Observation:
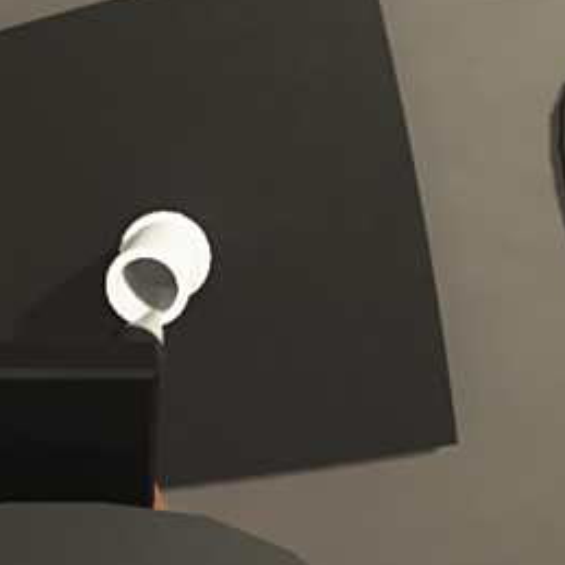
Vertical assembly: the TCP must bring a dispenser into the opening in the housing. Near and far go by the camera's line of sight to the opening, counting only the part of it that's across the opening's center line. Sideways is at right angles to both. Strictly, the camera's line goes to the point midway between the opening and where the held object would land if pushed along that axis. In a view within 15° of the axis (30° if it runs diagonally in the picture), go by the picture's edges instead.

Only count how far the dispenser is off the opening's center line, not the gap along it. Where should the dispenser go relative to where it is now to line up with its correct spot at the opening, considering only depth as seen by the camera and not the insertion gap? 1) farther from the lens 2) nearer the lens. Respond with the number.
2
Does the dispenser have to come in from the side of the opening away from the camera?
Yes
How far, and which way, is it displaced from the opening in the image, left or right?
4.7 mm right
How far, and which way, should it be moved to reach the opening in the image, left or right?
4.7 mm left
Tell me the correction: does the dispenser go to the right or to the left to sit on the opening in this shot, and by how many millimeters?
To the left, 4.7 millimeters
